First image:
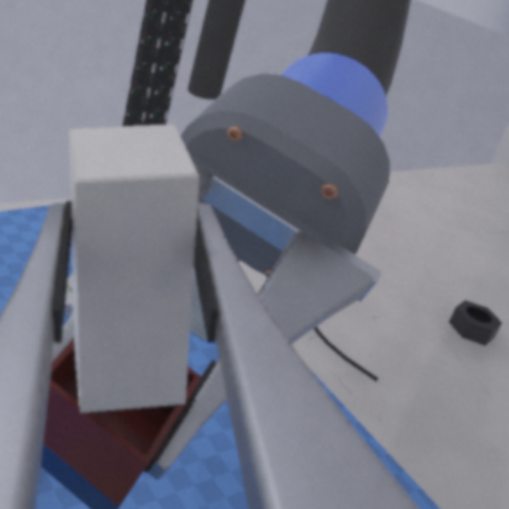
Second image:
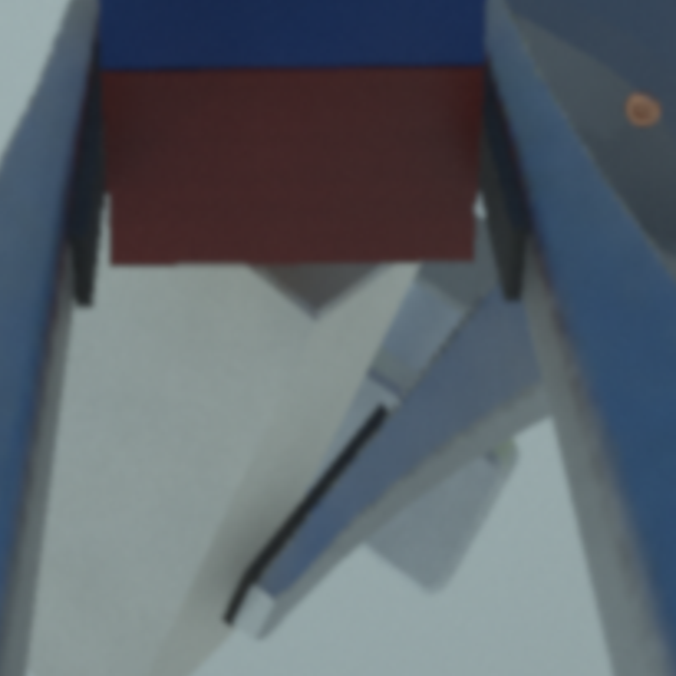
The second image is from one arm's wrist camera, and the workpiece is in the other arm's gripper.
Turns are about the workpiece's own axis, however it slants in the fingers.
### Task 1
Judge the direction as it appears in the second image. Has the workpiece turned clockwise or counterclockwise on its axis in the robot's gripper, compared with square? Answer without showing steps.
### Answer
Clockwise
